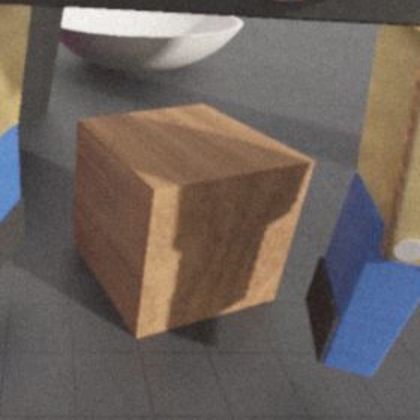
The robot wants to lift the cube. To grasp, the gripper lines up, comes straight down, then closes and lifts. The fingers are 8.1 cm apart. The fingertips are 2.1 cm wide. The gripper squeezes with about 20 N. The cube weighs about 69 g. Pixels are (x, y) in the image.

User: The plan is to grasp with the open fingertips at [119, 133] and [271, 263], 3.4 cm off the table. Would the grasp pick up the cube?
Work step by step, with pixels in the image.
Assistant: Way in: clear.
The fingers overlap it by 1.4 cm from their tips.
Width at the pads: 4.8 cm
Once gripped, the pads press on it head-on.
Weight: about 69 g
Center of mass: [173, 207], 0.1 cm horizontally from the middle of where it's gripped
The pads can hold that.
Answer: Yes
